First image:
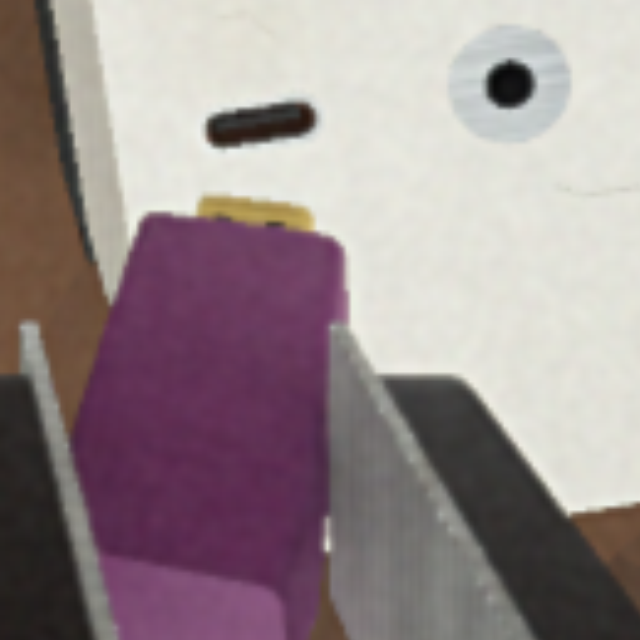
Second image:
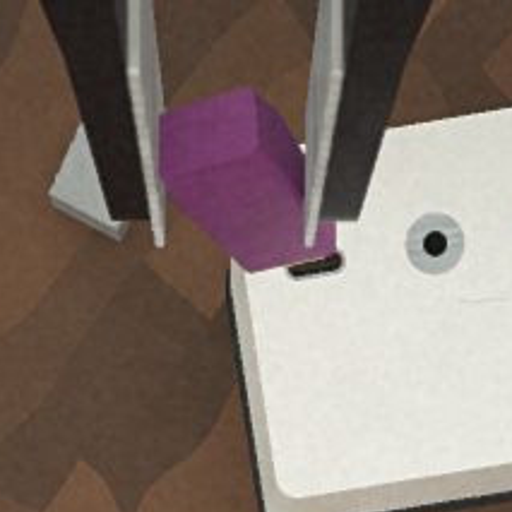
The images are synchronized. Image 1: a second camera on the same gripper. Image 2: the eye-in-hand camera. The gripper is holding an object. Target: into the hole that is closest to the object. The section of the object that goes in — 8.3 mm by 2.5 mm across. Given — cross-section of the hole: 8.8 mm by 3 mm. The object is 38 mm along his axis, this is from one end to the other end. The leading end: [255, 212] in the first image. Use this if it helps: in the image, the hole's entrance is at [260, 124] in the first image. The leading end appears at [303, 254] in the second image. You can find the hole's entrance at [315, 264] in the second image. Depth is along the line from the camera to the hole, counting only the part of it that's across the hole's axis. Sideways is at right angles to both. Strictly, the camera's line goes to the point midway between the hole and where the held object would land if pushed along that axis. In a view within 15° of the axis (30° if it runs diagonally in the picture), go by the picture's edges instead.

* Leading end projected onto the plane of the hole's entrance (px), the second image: [299, 278]
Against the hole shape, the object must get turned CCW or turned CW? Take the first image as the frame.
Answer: CCW
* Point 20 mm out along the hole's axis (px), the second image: [329, 201]
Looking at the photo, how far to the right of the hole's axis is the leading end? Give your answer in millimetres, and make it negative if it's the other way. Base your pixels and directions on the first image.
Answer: -3.2
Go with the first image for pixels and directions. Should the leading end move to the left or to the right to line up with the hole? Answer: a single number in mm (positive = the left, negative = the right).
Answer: -3.2
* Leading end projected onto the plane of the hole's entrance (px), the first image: [226, 151]
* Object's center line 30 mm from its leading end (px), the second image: [230, 165]
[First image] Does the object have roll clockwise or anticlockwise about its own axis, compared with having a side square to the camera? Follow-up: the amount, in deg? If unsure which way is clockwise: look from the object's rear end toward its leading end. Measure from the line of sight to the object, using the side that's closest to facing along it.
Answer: Anticlockwise, 14 degrees
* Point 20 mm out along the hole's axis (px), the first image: [340, 276]
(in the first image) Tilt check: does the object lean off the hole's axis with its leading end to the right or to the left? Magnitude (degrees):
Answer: Right, 20 degrees
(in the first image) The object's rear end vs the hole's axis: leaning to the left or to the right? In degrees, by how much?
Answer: Left, 20 degrees
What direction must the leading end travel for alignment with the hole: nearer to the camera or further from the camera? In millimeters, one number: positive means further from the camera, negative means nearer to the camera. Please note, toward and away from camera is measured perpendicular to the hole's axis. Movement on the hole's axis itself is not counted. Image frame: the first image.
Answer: -0.8
